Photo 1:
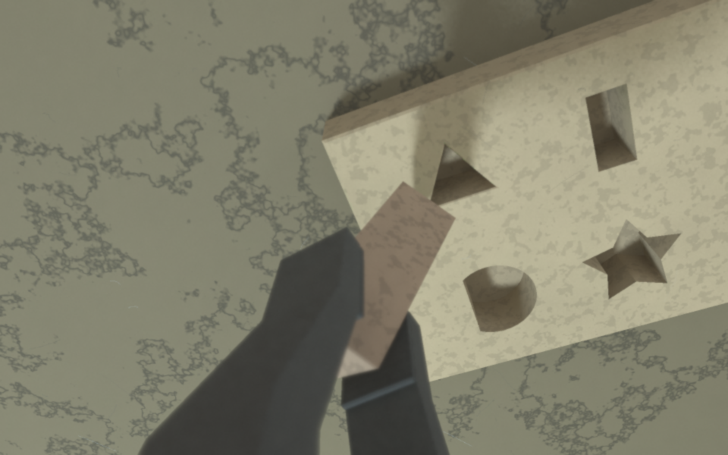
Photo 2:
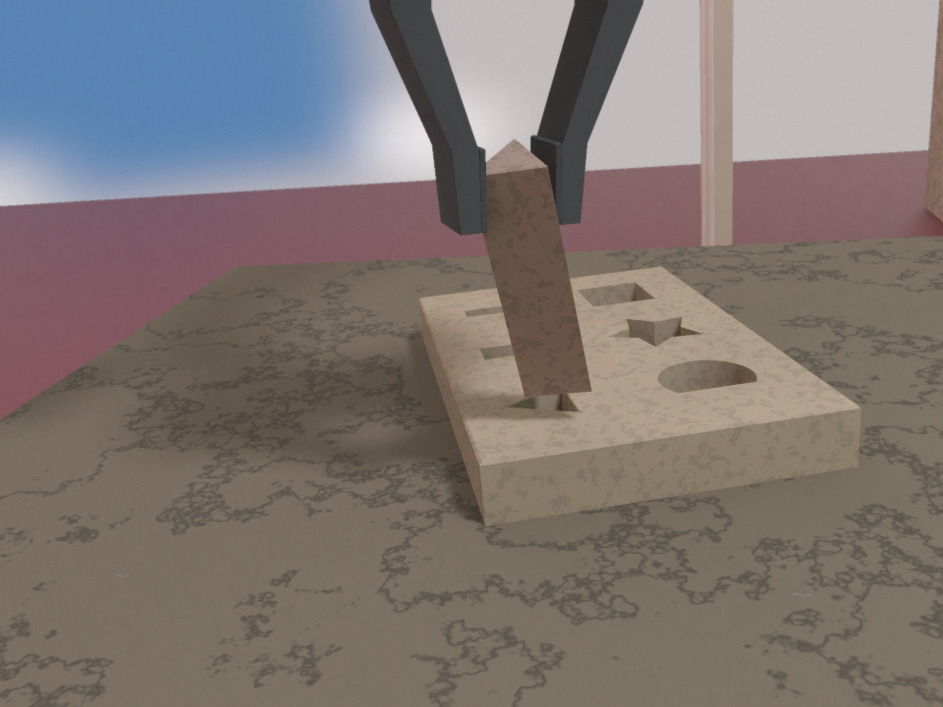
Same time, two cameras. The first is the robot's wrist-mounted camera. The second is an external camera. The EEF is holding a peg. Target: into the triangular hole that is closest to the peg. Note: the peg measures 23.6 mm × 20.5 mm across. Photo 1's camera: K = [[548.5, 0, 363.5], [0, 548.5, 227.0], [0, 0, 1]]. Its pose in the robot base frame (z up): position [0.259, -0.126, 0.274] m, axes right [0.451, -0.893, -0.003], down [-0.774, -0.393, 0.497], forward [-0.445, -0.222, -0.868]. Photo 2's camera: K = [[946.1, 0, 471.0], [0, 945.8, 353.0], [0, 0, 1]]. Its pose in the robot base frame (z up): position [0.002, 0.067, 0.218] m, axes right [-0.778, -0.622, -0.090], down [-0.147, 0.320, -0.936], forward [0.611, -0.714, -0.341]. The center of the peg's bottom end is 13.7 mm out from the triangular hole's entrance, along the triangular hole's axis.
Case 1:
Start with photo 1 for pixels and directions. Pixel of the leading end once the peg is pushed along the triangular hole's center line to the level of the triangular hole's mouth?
[417, 196]
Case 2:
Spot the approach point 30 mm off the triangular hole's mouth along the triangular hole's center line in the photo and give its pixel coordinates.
[469, 218]
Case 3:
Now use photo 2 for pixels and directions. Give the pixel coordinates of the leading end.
[559, 381]
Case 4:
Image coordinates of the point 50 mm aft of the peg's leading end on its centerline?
[533, 266]
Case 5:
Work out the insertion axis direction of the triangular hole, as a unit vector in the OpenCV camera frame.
[0.09, 0.94, 0.34]
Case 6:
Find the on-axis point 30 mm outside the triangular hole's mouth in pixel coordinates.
[543, 324]
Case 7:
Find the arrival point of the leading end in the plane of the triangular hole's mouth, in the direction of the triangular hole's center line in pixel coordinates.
[561, 417]
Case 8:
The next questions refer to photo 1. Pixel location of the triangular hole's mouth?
[456, 181]
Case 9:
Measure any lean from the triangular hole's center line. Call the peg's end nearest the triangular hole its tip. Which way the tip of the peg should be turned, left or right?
It should be turned to the left.
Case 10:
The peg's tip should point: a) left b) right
a
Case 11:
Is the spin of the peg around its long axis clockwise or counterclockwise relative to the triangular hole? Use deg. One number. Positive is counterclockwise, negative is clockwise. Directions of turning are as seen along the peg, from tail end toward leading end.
10
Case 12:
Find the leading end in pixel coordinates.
[420, 212]
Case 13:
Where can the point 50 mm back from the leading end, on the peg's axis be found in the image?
[376, 276]
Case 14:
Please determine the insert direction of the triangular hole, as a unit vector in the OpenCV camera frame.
[0.00, -0.50, 0.87]
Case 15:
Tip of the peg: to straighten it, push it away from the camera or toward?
Toward
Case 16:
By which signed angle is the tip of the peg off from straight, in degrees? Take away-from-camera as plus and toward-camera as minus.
+10°
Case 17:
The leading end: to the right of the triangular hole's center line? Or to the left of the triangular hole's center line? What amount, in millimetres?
left, 16.3 mm
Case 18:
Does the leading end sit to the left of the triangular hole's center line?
yes
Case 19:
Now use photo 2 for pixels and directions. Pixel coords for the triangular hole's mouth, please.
[548, 400]
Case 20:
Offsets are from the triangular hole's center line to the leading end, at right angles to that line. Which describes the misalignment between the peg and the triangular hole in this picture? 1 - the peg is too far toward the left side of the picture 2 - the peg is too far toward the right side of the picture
2
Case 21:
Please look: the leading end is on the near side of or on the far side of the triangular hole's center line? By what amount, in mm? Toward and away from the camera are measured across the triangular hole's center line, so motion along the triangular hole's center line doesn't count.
near side, 15.9 mm
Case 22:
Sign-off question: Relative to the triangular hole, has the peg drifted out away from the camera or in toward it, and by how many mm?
In toward the camera, 15.9 mm
